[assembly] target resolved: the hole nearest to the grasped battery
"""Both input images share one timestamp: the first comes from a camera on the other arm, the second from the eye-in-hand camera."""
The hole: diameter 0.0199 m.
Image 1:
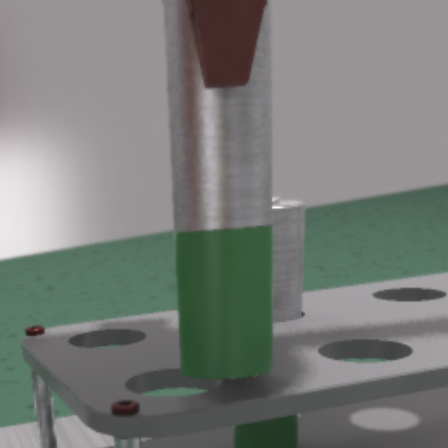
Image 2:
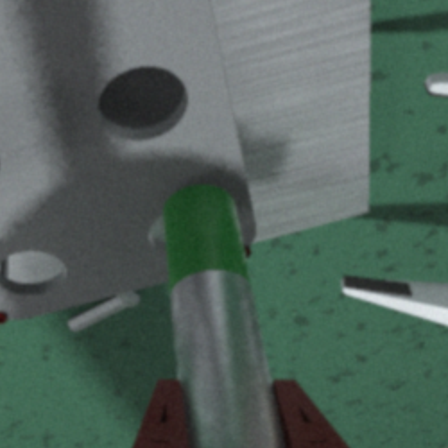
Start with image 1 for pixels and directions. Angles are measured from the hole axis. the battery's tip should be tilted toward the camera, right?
no
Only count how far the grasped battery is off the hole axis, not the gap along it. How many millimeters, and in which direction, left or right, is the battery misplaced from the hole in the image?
10.6 mm, right
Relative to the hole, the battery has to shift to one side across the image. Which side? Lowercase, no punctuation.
left
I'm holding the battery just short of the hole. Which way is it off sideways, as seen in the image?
Right.
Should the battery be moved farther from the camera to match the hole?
Yes
